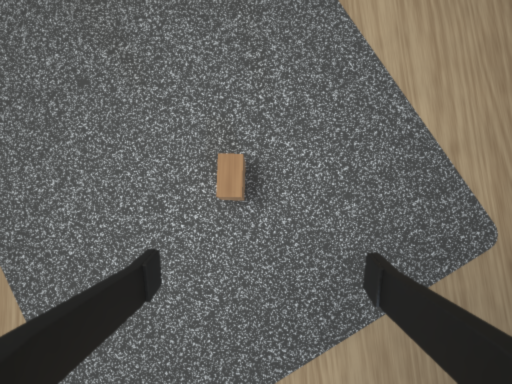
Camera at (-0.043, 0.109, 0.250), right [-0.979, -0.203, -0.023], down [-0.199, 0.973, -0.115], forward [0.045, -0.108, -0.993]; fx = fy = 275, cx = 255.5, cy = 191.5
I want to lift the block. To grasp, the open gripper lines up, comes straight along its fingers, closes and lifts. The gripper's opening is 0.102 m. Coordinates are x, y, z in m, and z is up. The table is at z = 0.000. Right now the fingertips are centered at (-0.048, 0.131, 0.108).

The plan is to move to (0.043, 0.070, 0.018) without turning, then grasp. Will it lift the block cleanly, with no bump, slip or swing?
No.

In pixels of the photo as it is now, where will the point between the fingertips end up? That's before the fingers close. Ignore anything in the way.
(173, 159)
